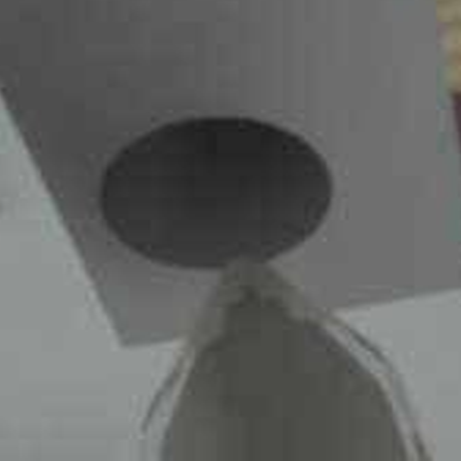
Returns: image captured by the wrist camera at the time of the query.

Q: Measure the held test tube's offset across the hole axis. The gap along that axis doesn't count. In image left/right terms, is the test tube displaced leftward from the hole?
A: No

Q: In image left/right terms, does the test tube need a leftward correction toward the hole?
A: Yes

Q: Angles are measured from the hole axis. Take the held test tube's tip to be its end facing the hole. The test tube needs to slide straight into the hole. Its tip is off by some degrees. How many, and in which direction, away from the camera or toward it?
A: 19 degrees, away from the camera.

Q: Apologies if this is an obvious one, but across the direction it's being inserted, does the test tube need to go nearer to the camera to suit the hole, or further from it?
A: nearer

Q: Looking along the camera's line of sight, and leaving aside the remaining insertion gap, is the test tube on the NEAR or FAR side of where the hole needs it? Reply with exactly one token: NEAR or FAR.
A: FAR

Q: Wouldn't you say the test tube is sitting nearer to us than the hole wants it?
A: No

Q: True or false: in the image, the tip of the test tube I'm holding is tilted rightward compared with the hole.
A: False

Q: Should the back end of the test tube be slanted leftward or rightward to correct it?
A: It should be slanted leftward.

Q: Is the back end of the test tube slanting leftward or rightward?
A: It slants rightward.
